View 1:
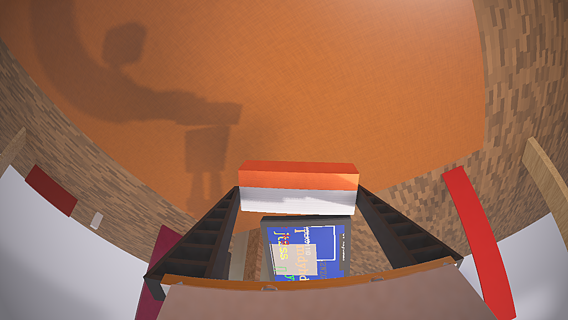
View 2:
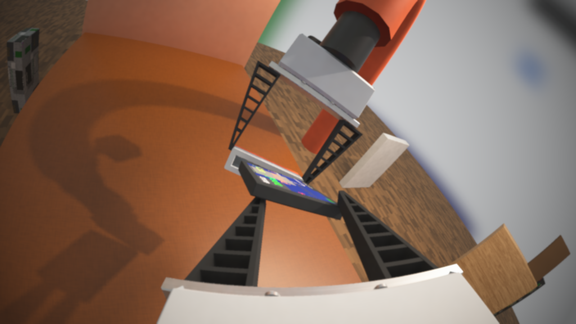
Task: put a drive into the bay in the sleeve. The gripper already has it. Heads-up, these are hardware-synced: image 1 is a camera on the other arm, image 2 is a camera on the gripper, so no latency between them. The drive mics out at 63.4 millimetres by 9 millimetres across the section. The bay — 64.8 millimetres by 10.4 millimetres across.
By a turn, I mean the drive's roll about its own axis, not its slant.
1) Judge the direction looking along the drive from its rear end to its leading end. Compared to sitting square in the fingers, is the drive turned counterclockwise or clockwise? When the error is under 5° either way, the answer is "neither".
clockwise

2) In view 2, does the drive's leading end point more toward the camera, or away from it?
away
